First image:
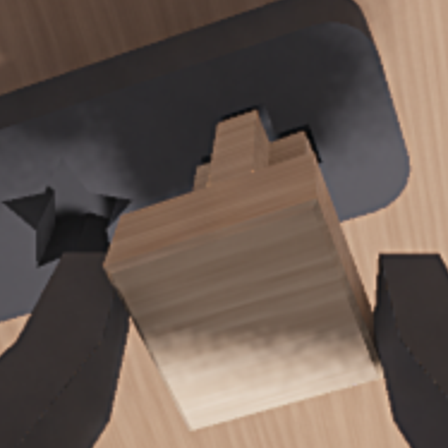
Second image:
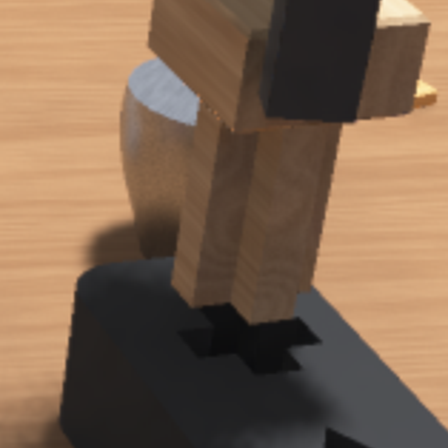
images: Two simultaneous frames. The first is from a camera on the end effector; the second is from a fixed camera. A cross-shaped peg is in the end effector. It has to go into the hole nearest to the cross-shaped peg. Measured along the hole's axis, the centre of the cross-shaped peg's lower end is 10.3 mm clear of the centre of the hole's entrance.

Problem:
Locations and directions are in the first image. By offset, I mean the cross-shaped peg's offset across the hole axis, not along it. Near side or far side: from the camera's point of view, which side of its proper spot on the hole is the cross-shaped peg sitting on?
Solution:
Near side
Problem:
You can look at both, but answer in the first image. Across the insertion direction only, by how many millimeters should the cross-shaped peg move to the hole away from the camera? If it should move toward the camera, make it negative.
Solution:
+3 mm
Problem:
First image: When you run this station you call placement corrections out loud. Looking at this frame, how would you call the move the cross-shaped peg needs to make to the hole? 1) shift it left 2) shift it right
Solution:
2
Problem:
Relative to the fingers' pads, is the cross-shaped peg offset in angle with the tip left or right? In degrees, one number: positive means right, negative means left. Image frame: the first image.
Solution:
1.7
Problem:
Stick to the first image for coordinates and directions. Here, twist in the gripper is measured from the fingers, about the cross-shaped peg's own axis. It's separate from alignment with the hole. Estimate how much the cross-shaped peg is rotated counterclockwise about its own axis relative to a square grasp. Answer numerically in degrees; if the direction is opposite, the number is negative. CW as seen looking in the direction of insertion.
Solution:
20.7
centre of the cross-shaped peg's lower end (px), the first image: [257, 166]
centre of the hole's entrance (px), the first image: [261, 160]
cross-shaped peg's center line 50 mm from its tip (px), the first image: [249, 300]
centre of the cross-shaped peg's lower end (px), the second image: [240, 287]
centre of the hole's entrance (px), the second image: [249, 337]
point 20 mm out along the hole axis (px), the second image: [266, 238]
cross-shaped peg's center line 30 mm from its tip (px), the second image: [267, 134]
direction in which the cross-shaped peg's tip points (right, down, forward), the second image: [-0.07, 0.82, 0.57]
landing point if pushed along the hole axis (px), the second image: [232, 338]
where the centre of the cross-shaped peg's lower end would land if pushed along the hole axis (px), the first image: [257, 146]
